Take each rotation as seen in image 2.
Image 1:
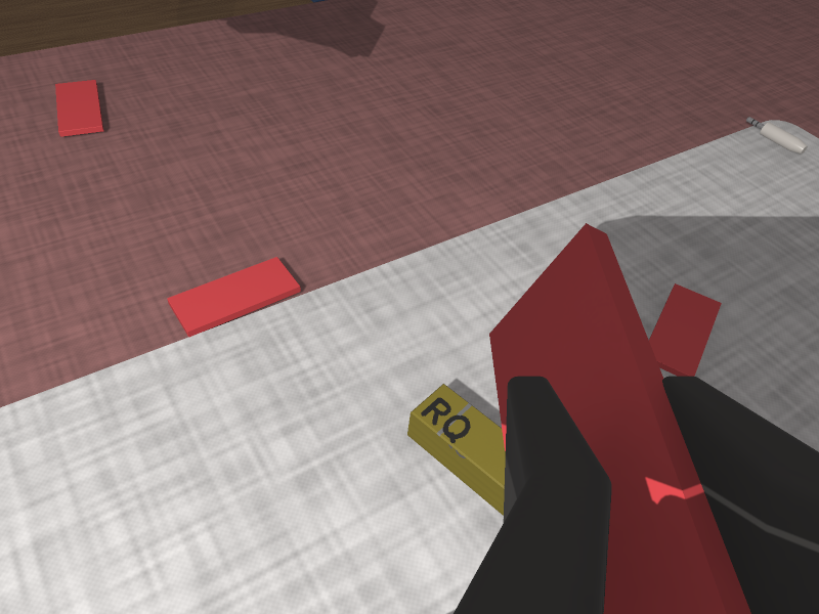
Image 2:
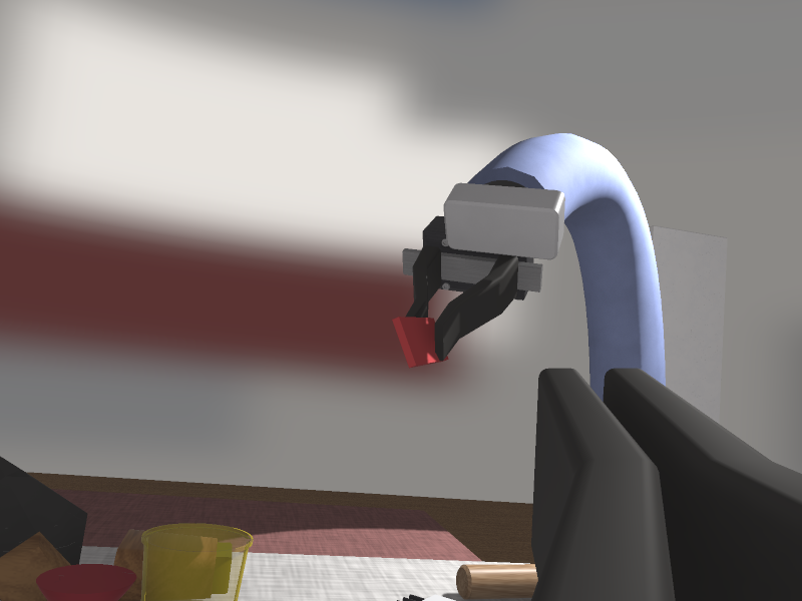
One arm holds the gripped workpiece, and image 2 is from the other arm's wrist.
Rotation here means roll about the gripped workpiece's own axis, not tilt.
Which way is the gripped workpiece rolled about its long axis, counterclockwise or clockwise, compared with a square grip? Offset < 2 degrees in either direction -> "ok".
counterclockwise
